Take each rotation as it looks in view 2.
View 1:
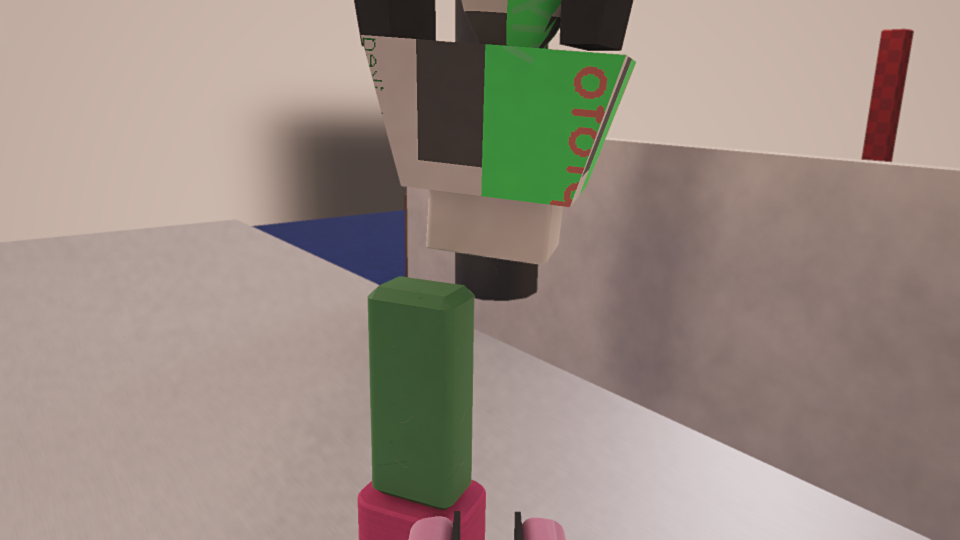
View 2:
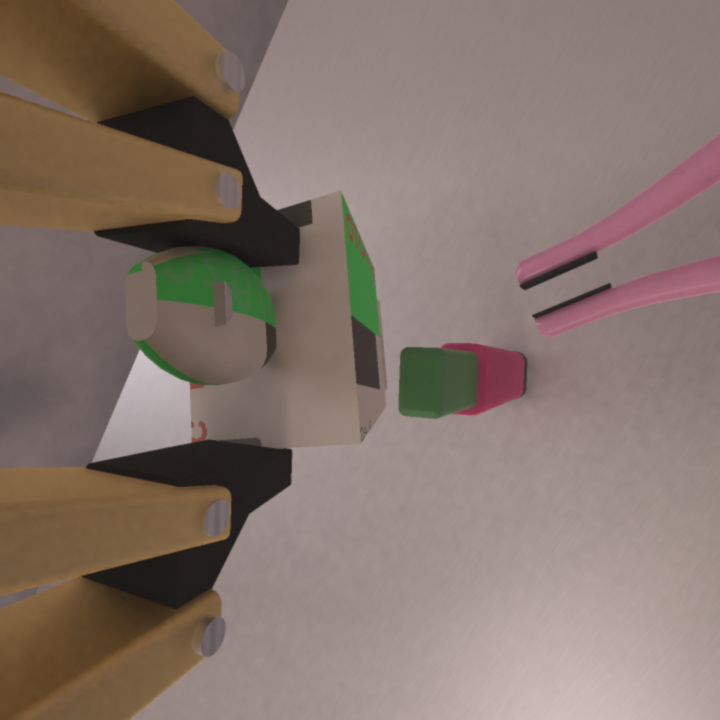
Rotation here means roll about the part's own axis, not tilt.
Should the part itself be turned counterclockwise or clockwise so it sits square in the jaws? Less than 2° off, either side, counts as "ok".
Clockwise
